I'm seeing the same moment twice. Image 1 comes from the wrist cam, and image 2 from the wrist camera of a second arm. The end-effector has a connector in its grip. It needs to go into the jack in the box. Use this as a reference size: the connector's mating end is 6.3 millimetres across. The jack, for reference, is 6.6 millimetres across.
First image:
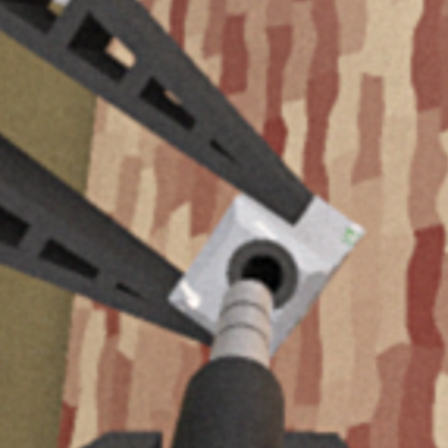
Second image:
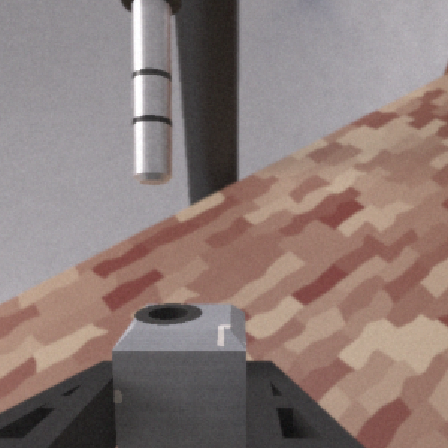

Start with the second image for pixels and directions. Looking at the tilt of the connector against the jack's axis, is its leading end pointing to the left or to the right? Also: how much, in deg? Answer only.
left, 1 deg
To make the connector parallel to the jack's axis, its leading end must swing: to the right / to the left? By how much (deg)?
right, 1 deg
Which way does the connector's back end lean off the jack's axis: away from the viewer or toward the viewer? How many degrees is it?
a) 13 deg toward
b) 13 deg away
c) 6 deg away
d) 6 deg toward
b
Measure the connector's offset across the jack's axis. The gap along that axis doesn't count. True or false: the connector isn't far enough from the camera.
False
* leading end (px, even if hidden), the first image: x=247, y=302
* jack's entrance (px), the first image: x=262, y=275
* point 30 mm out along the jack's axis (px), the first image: x=205, y=321
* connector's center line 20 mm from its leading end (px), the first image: x=239, y=363
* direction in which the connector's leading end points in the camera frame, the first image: [-0.04, -0.24, 0.97]
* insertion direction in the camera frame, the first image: [0.15, -0.12, 0.98]
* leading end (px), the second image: x=153, y=182
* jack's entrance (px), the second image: x=168, y=313
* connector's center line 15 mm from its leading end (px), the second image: x=152, y=91
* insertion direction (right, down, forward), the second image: [0.00, 0.98, 0.19]
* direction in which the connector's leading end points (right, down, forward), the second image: [0.02, 1.00, -0.04]
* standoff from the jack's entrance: 22 mm
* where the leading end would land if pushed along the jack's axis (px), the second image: x=157, y=309
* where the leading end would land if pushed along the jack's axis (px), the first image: x=282, y=271
